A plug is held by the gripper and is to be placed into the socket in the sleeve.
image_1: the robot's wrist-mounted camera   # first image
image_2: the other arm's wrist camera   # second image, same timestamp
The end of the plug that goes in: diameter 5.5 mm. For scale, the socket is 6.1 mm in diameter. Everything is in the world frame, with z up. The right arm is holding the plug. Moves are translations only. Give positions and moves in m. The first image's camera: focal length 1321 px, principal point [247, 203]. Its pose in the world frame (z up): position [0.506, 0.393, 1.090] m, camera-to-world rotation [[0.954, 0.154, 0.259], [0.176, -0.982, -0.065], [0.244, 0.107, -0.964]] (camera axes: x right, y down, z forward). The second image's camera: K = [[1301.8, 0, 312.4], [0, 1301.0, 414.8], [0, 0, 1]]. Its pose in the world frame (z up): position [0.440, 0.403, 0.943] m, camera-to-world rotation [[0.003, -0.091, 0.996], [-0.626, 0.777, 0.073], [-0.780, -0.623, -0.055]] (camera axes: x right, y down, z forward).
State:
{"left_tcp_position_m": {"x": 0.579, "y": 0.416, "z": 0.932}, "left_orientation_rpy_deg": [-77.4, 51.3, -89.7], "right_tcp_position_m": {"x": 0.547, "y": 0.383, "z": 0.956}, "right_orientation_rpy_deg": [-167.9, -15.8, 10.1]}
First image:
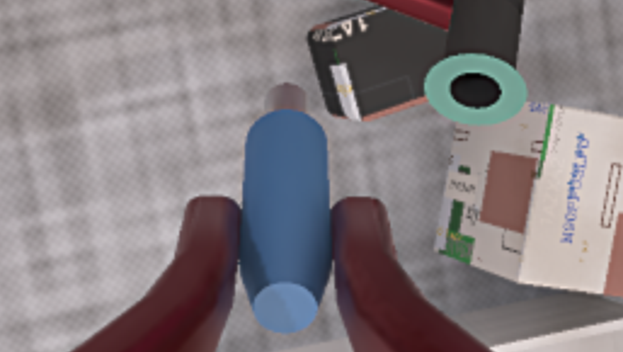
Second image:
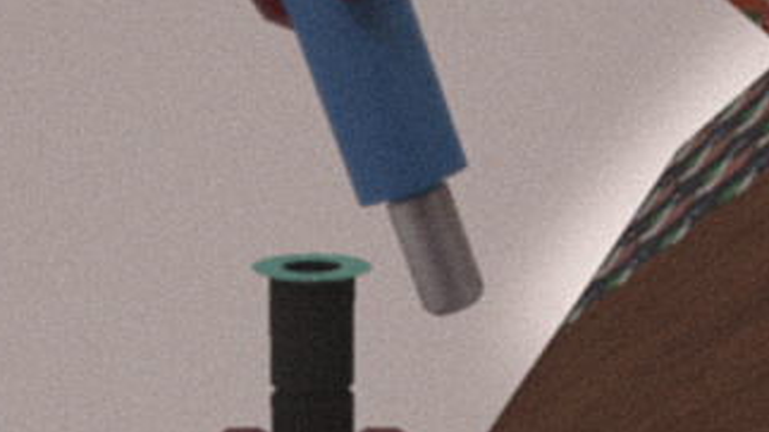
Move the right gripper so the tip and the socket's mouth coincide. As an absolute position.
{"x": 0.566, "y": 0.388, "z": 0.968}

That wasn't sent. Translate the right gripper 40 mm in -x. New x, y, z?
{"x": 0.507, "y": 0.383, "z": 0.956}

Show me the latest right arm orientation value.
[-167.9, -15.8, 10.1]
